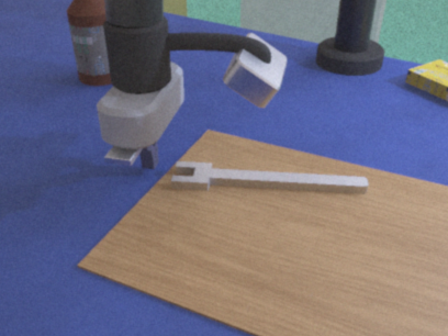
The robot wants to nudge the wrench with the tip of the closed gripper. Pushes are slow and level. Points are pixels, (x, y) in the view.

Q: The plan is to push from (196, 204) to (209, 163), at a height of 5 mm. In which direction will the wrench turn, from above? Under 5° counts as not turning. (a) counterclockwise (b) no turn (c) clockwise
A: c

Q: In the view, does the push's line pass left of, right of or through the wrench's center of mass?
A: Left of it

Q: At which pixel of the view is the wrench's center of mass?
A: (259, 179)

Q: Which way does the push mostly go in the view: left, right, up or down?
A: up
